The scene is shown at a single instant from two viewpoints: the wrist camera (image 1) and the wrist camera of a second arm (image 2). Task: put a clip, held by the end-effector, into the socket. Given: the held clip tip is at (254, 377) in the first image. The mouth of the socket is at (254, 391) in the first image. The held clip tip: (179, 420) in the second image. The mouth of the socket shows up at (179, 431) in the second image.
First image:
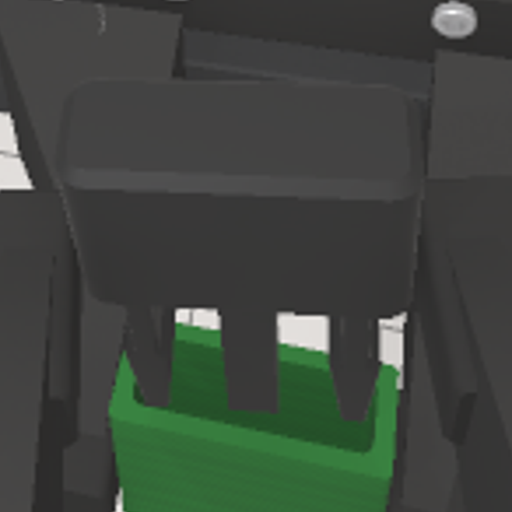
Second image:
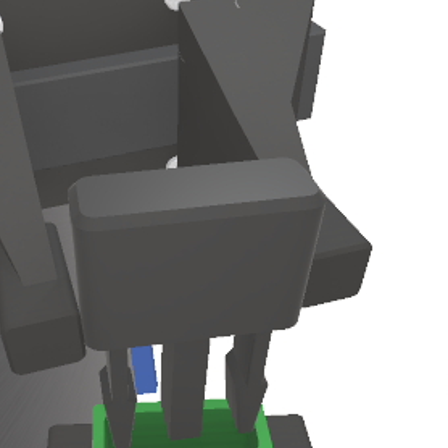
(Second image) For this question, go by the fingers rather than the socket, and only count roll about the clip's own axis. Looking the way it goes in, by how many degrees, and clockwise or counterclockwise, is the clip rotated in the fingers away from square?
It's rotated 6° clockwise away from square.
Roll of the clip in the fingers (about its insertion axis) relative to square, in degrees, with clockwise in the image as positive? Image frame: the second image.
6°
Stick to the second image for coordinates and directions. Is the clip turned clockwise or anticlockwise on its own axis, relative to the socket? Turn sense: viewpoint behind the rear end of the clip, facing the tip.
Anticlockwise
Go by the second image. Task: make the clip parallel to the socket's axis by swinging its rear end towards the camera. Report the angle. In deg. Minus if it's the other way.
3
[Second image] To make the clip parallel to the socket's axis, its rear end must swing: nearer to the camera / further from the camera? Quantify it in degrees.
3° nearer
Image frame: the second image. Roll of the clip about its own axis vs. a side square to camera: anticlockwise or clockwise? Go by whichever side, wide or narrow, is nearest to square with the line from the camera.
Anticlockwise
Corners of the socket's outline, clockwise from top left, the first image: (145, 332), (379, 380), (373, 456), (129, 402)
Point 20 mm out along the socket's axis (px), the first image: (256, 282)
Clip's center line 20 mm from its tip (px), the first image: (246, 272)
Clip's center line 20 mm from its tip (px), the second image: (185, 327)
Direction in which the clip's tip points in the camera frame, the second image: [0.04, 0.78, 0.62]
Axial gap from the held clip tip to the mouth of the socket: 3 mm
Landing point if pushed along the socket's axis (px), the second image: (179, 431)
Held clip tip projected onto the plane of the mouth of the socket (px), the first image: (254, 391)
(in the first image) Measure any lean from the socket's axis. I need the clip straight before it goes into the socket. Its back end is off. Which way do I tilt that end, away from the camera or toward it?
Away from the camera.
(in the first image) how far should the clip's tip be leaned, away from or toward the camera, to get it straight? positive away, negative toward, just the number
-2°
